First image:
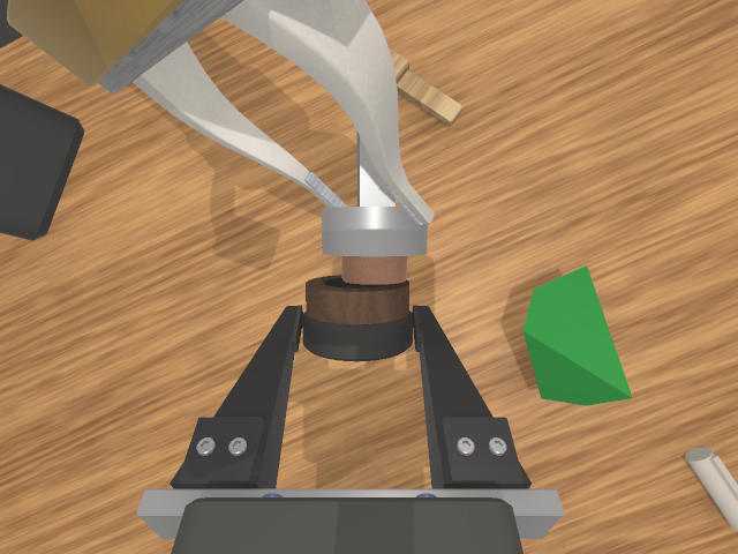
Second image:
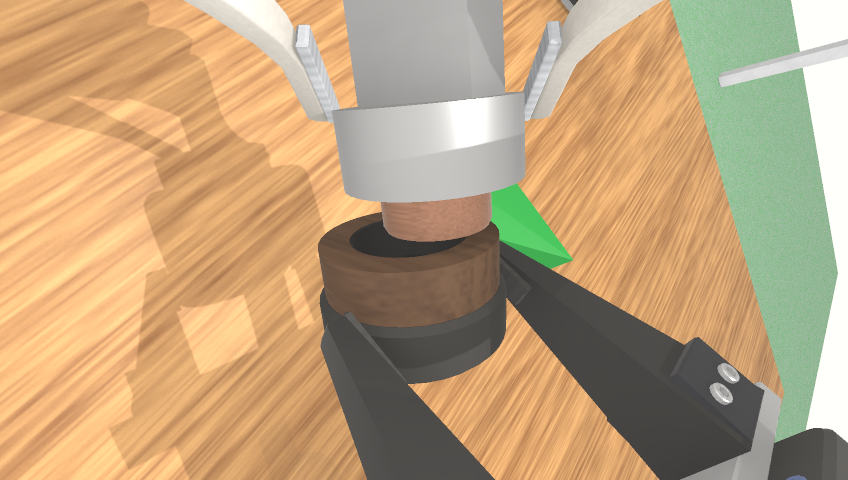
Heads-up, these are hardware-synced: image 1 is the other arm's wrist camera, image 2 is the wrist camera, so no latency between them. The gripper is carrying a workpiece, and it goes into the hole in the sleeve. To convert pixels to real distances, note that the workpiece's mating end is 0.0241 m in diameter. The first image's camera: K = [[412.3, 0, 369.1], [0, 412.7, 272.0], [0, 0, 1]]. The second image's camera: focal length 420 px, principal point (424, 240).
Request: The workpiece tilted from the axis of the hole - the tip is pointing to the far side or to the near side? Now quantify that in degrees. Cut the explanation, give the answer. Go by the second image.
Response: near side, 1°
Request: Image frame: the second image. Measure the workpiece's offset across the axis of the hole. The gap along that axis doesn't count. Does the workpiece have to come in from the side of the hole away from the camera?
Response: Yes
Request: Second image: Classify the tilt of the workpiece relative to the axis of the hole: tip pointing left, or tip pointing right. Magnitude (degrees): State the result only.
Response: right, 2°
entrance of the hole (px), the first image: (357, 282)
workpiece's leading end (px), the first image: (374, 280)
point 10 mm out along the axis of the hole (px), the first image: (357, 255)
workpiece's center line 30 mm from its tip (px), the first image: (374, 198)
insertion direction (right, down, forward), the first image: [0.00, 0.99, 0.14]
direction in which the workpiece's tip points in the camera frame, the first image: [0.00, 0.99, 0.11]
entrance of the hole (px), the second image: (408, 234)
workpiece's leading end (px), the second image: (437, 223)
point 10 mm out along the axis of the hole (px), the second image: (405, 189)
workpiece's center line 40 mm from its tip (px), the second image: (420, 25)
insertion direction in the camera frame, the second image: [0.06, 0.93, 0.36]
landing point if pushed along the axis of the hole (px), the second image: (438, 228)
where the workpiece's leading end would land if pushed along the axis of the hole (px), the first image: (374, 283)
